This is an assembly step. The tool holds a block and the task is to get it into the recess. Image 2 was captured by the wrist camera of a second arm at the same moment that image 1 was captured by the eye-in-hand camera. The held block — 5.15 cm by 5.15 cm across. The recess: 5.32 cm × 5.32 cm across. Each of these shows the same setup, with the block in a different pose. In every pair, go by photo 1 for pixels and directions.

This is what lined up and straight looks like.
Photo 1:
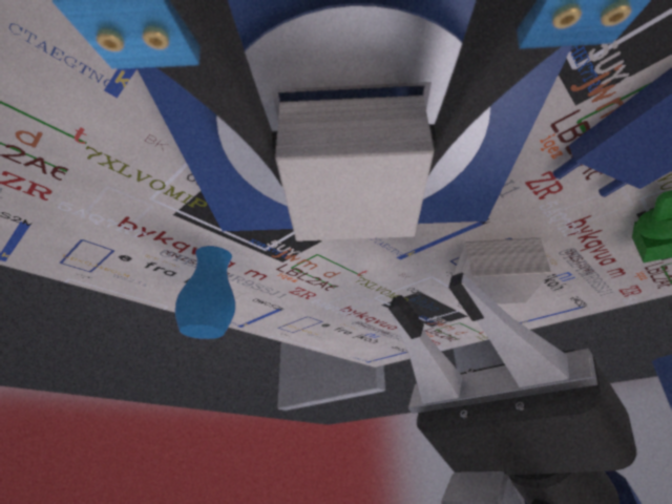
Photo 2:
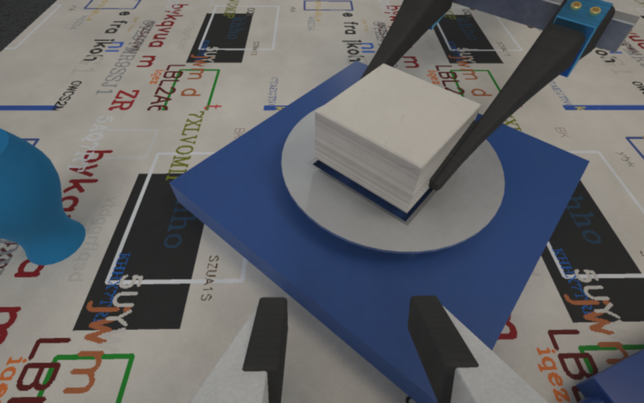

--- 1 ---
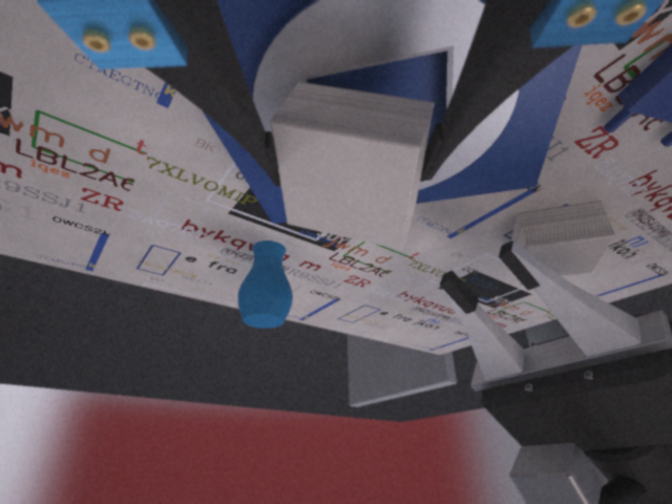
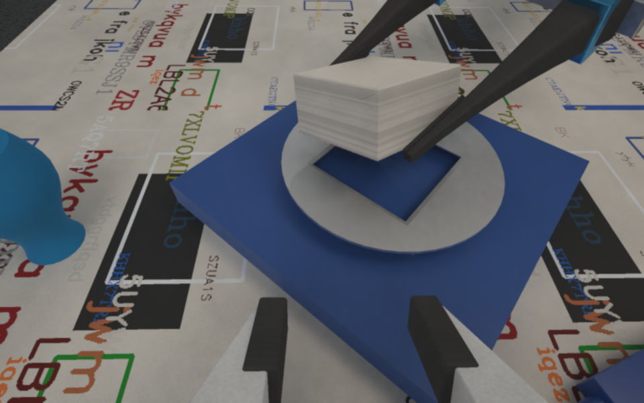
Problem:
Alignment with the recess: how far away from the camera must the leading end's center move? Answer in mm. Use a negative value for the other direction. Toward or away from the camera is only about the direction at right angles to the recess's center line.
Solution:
-1.4
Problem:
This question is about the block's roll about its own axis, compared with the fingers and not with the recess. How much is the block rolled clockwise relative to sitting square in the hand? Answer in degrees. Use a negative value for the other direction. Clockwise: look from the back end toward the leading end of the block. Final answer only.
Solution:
2
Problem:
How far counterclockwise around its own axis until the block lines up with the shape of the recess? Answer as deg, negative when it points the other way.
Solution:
10
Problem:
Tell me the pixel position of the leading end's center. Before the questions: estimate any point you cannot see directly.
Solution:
(362, 148)
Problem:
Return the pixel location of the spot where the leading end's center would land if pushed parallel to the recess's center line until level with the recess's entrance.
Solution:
(360, 126)

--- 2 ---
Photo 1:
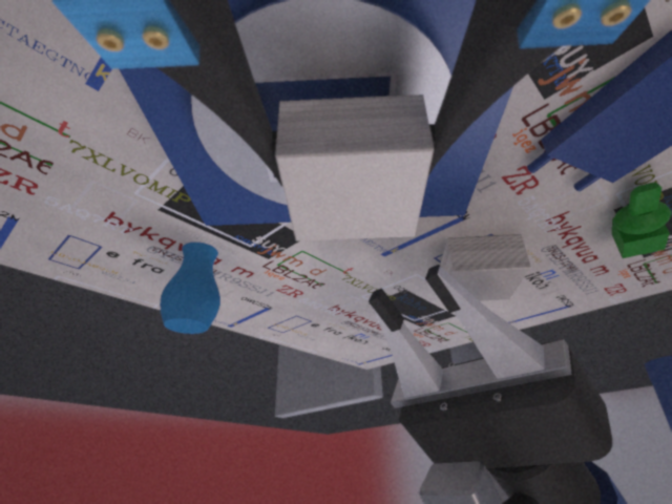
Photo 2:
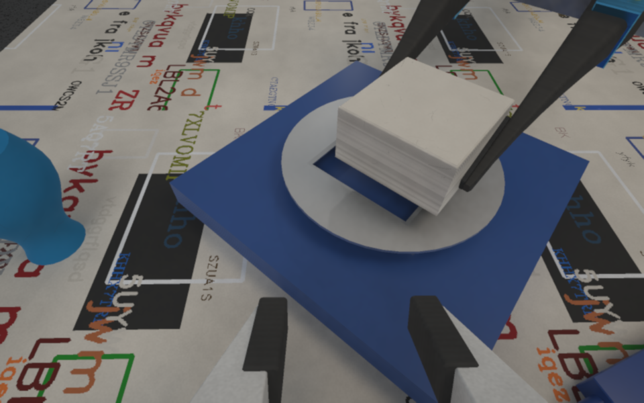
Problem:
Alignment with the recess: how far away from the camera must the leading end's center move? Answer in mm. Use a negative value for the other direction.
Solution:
1.1
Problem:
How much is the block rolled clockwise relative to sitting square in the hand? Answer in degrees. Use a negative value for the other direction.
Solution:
0
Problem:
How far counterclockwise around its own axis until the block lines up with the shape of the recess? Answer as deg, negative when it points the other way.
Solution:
0
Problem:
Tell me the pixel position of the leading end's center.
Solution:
(352, 149)
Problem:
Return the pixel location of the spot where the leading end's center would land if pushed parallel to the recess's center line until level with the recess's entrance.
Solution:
(351, 132)

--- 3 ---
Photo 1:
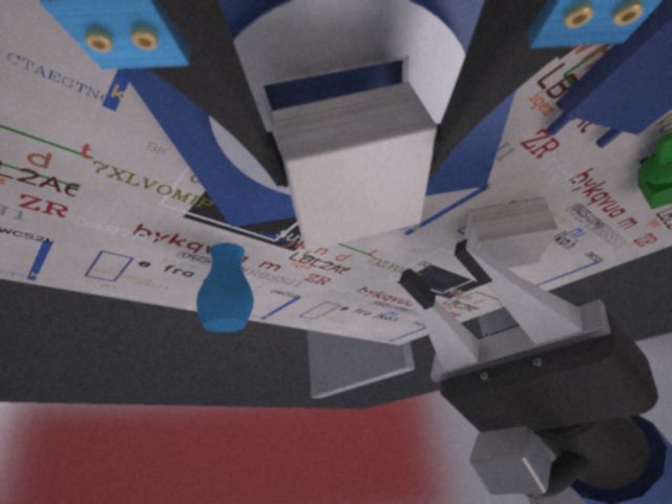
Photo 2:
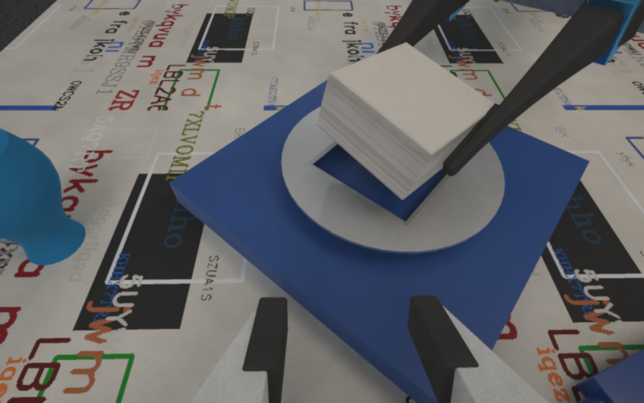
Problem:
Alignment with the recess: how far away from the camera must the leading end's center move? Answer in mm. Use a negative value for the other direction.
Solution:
-0.1
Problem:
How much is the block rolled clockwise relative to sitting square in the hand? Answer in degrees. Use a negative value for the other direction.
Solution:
-1
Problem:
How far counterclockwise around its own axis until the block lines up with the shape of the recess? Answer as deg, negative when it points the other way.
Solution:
5
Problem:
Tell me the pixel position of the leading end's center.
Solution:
(344, 149)
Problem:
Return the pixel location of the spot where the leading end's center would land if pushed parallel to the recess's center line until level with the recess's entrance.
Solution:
(341, 126)
